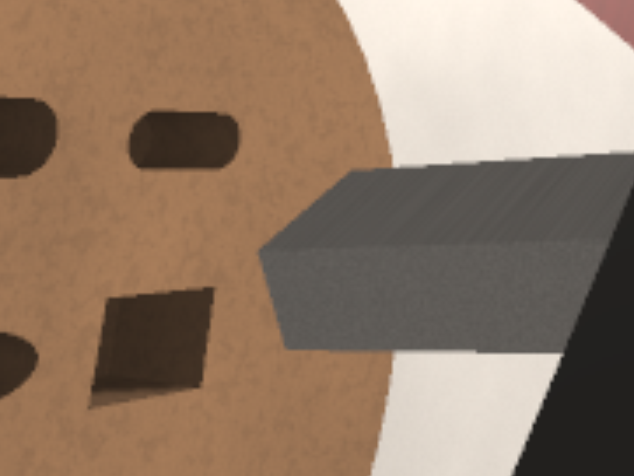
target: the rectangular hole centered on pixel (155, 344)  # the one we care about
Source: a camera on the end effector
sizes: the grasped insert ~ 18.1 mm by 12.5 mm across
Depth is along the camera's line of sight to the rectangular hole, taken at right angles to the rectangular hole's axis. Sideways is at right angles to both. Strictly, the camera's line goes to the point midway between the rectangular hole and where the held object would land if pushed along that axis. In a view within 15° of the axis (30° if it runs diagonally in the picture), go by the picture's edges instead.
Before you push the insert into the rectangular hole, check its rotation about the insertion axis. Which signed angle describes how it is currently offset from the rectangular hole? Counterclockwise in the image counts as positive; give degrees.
+29°
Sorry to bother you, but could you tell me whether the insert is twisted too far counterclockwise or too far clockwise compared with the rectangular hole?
Counterclockwise
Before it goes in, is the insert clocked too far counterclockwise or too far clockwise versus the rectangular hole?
counterclockwise
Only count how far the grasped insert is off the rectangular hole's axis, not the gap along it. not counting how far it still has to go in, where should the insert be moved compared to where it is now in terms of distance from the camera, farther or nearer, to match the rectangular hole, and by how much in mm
farther, 6.9 mm
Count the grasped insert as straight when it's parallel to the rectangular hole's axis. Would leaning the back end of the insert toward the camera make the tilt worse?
No
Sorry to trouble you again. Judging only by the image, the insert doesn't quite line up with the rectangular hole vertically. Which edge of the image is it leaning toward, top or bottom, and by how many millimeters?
Top, 11.8 mm
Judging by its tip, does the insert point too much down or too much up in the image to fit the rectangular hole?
down
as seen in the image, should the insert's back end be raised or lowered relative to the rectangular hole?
it should be lowered.
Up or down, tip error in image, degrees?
Down 4°
